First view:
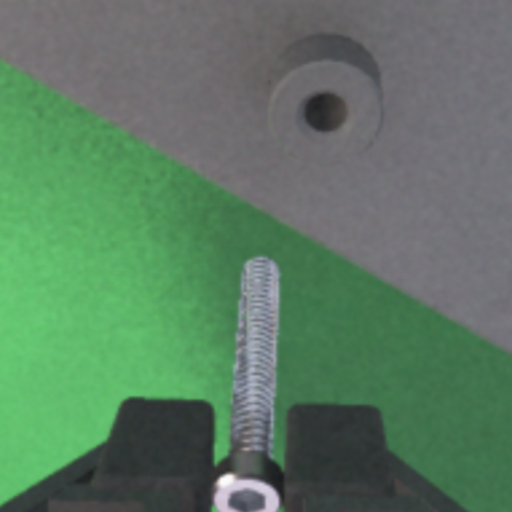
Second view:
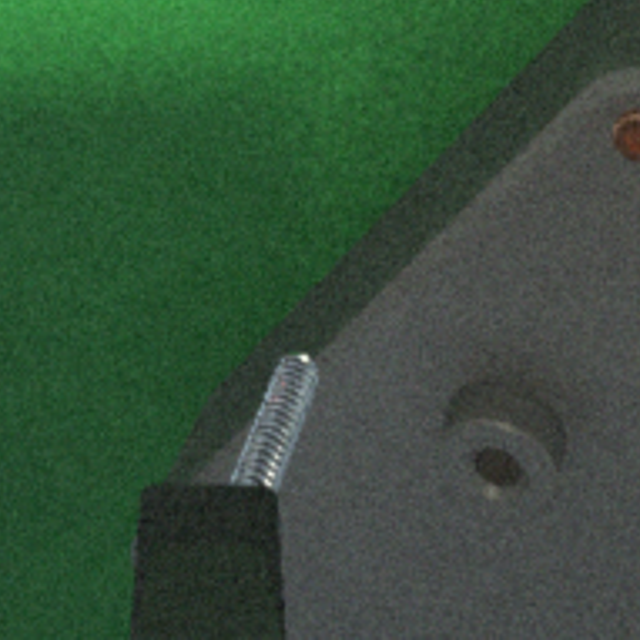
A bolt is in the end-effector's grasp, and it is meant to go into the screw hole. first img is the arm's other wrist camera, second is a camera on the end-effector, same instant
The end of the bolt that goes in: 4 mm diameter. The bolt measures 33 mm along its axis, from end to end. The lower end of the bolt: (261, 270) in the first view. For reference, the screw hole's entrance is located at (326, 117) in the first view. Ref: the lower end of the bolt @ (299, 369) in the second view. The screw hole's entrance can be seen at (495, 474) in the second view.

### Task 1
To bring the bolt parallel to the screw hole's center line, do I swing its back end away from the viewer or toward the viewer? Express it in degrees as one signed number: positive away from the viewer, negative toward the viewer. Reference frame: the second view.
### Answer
1
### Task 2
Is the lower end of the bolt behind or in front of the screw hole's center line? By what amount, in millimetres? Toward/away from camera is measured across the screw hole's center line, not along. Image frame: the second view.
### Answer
in front, 2.1 mm
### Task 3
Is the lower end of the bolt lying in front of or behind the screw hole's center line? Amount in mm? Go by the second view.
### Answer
in front, 2.1 mm
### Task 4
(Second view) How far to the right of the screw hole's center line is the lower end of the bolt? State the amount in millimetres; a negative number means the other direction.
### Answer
-19.4
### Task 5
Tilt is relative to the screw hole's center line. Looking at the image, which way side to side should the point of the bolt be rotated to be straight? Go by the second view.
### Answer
Right
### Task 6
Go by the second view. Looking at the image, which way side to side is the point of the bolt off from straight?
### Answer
Left
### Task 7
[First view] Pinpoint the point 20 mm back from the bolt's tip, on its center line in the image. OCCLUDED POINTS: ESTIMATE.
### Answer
(253, 398)
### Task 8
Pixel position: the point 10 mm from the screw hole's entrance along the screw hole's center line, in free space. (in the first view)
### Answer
(329, 175)
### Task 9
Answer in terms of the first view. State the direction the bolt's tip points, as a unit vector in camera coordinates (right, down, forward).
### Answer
[0.01, -0.67, 0.74]
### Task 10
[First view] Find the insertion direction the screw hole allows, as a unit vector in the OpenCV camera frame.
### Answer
[-0.01, -0.70, 0.71]
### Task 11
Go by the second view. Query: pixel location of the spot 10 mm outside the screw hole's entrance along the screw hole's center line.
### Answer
(476, 561)
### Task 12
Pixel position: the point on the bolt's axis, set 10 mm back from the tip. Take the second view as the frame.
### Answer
(270, 445)
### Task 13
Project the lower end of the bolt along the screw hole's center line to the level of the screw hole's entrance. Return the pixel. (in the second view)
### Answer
(300, 368)
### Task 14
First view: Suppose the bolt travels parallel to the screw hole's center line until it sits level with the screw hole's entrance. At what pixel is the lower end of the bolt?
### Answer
(261, 269)
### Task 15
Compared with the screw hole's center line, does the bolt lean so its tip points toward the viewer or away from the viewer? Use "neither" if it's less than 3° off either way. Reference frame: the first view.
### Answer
neither
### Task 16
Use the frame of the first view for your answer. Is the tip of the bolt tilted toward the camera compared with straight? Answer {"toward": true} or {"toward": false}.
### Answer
{"toward": false}
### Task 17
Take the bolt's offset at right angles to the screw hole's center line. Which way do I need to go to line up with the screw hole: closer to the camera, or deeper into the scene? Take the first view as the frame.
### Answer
Closer to the camera.
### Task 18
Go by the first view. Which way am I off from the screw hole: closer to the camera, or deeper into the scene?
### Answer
Deeper into the scene.
